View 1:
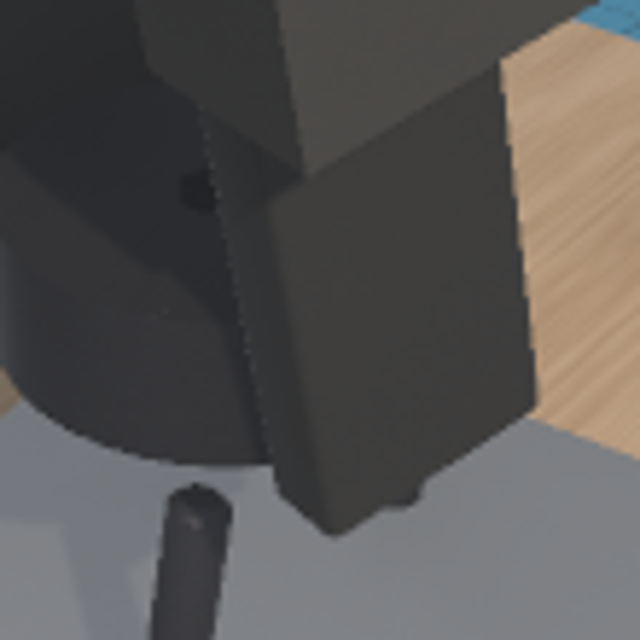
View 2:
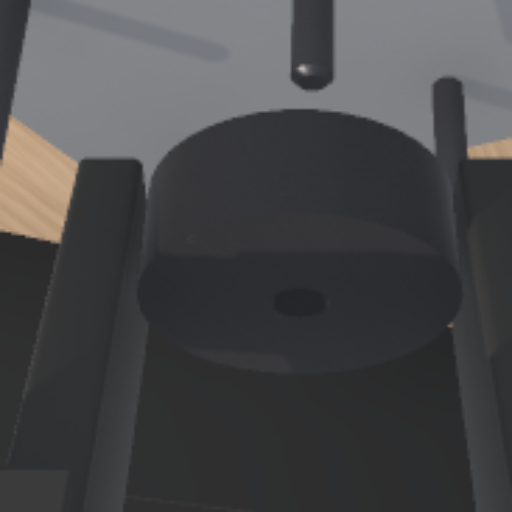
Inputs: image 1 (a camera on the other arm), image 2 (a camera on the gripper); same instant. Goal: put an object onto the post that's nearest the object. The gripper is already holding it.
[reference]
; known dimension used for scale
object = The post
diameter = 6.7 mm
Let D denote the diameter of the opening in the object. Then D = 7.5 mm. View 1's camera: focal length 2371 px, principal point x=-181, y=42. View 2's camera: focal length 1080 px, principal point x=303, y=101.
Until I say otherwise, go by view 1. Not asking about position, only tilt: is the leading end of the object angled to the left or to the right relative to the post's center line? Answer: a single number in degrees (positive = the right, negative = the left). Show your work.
Leading end at x=214, y=329
10 mm back along its center line: x=214, y=241
If it were straight, that would be at x=227, y=238
The difference has a component of 12.1 px to the left
At about 10.93 px/mm, that's 12.1 / 10.93 = 1.1 mm
Its rear end leans asin(1.1 / 10) = 6° that way, so its leading end points to the right
=> 6
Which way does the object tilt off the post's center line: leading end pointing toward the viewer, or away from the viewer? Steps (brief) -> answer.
If it were straight, the object would be seen about 58° from end-on
It's seen about 54° from end-on
Its rear end leans 58 - 54 = 4° toward the viewer, so its leading end points away from the viewer
=> Away
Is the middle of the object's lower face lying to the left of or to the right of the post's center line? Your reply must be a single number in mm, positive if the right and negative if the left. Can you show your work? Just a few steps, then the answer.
Leading end at x=214, y=329, post at x=201, y=497
Gap along the axis ≈ 21.3 mm
Pushed straight on, it lands at x=187, y=512
Its miss has a component of 11.8 px to the left
Scale that way ≈ 10.25 px/mm
Offset = 11.8 / 10.25 = 1.2 mm
=> -1.2
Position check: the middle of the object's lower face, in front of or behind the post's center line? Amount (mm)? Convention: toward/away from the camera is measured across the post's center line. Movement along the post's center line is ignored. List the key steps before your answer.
View 1: leading end at x=214, y=329, post at x=201, y=497
View 2: leading end at x=300, y=202, post at x=312, y=83
Let g be the gap along the axis, d the offset away from view 1's camera, and s the offset to the right in view 1
s ≈ -1.1 mm
In view 1 it looks 15.7 mm out along the axis: 0.81 g + 0.58 d = 15.7
In view 2 it looks -1.4 mm across the axis (right is positive): 0.75 d - 0.66 s = -1.4
Solving: g = 21.4 mm, d = -2.8 mm
=> In front, 2.8 mm
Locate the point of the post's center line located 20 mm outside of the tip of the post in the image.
x=226, y=327
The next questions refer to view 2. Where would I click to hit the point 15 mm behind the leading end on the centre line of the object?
x=299, y=299
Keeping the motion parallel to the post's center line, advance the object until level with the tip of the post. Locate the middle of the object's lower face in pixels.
x=302, y=73
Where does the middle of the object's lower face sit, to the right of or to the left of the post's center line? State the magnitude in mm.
Left, 1.4 mm
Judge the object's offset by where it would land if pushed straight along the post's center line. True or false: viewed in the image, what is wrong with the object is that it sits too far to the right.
False
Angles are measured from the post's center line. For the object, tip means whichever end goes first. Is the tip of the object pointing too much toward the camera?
No
